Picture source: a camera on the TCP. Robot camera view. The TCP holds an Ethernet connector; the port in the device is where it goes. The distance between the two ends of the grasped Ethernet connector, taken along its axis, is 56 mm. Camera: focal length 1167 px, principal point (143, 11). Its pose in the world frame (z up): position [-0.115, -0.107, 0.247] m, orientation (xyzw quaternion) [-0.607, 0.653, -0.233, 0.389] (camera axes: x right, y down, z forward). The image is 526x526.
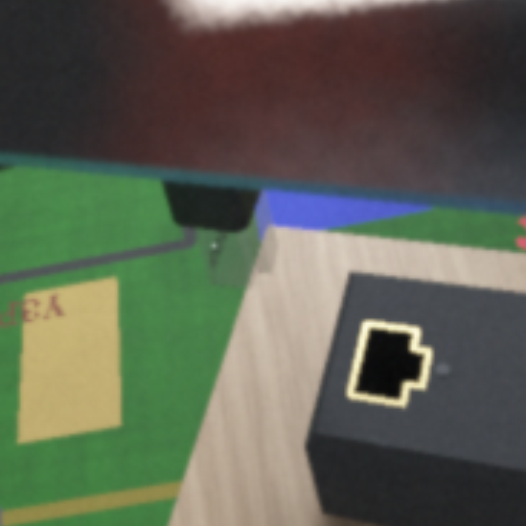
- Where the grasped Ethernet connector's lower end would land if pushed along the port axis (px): (251, 294)
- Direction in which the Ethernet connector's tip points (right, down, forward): [0.22, 0.78, 0.58]
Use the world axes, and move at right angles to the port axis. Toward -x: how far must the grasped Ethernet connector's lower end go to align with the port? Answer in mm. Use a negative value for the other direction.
15.3
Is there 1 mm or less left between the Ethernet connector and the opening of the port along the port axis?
No
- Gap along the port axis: 8.8 mm
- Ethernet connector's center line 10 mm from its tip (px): (229, 214)
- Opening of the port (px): (384, 362)
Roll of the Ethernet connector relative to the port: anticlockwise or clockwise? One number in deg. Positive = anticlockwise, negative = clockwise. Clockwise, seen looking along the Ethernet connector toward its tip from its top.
0
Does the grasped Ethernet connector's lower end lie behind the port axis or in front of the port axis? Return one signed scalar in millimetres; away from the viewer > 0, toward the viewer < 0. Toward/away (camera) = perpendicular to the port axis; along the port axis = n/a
17.2
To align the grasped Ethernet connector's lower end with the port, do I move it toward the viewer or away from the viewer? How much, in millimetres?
Toward, 17.2 mm
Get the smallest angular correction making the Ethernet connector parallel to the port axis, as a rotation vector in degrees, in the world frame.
[0, 0, 0]
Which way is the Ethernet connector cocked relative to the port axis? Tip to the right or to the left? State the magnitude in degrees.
0°
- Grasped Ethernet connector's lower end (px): (241, 258)
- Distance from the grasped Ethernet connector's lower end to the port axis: 24.6 mm
